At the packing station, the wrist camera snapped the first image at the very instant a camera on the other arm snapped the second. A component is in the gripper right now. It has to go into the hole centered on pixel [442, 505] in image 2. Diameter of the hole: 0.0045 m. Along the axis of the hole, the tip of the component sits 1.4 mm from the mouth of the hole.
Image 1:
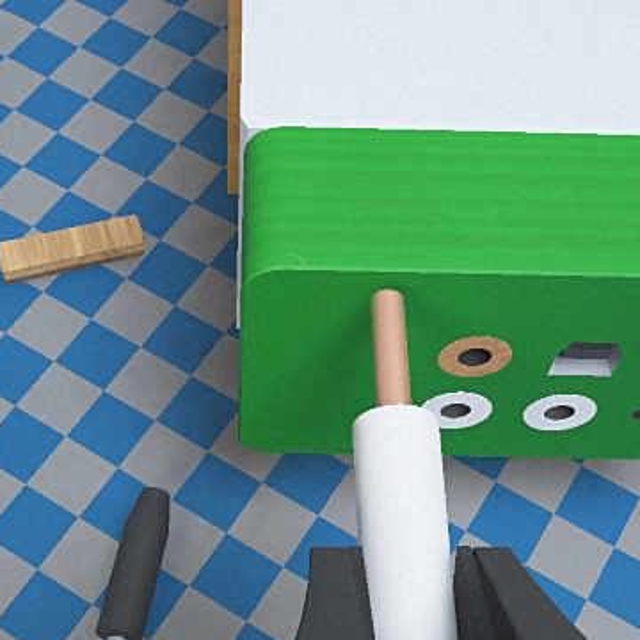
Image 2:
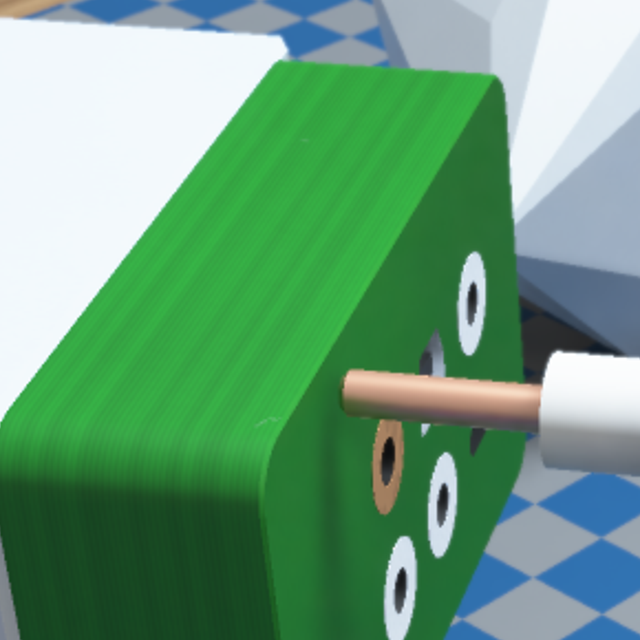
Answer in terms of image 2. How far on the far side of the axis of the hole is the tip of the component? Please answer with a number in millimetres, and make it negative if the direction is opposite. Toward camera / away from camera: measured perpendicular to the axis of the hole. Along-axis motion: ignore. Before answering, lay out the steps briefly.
Image 2: tip at (343, 392), hole at (442, 505)
Image 1: tip at (386, 295), hole at (559, 412)
Let g be the gap along the axis, d the offset away from image 2's camera, and s the offset downward in image 2
s ≈ -9.4 mm
In image 2 it looks -9.0 mm out along the axis: 0.97 g + 0.26 d = -9.0
In image 1 it looks -18.0 mm across the axis (right is positive): 0.63 d - 0.78 s = -18.0
Solving: g = 1.5 mm, d = -40.2 mm
Final answer: -40.2
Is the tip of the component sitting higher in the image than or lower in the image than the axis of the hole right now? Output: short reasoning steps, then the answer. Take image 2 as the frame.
Tip at (343, 392), hole at (442, 505)
Gap along the axis ≈ 1.4 mm
Pushed straight in, it lands at (326, 391)
Its miss has a component of 103.2 px toward the top of the picture
Scale that way ≈ 10.97 px/mm
Offset = 103.2 / 10.97 = 9.4 mm
Final answer: Higher
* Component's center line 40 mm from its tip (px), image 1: (407, 611)
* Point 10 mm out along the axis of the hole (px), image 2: (541, 513)
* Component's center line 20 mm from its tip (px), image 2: (576, 412)
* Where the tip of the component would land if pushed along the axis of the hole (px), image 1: (385, 286)
